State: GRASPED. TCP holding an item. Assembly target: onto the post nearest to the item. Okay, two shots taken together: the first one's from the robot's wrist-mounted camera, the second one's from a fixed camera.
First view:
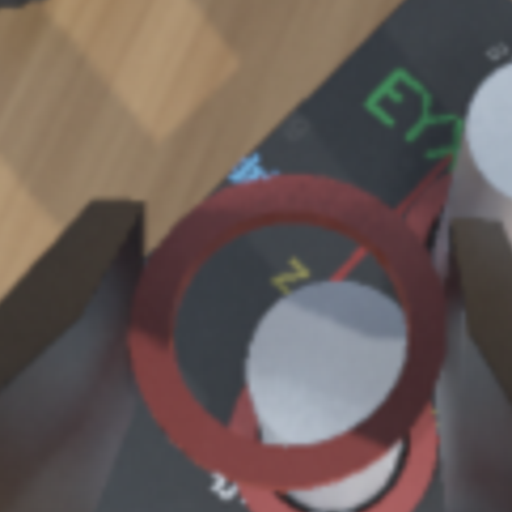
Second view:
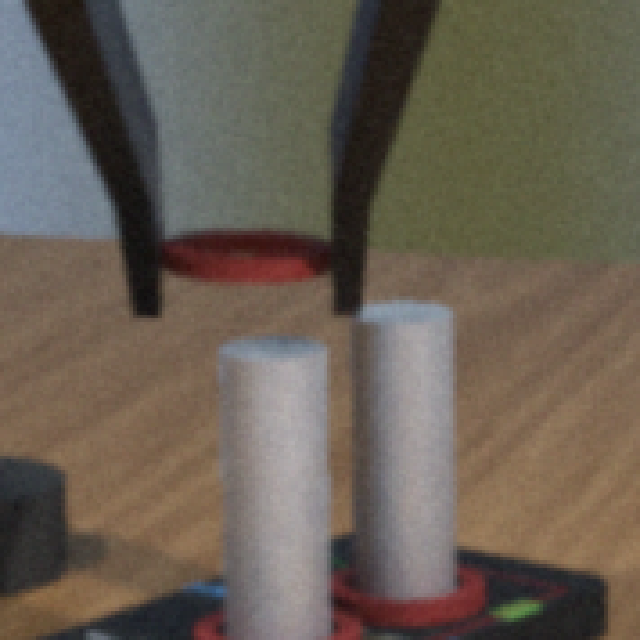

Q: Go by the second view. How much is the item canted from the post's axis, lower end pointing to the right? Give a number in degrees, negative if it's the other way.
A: -2

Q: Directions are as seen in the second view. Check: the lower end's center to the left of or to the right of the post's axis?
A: left

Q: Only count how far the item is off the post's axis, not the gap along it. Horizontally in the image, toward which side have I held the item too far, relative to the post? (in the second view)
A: The left.
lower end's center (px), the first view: [291, 333]
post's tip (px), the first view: [335, 365]
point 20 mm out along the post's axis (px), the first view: [336, 324]
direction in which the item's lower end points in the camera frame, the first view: [-0.13, 0.36, 0.92]
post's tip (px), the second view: [273, 348]
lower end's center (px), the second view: [246, 267]
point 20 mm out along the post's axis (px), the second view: [271, 242]
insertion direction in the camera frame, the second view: [0.01, 0.99, 0.17]
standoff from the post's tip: 15 mm
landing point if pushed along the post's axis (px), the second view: [248, 348]
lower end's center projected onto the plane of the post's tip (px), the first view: [294, 364]
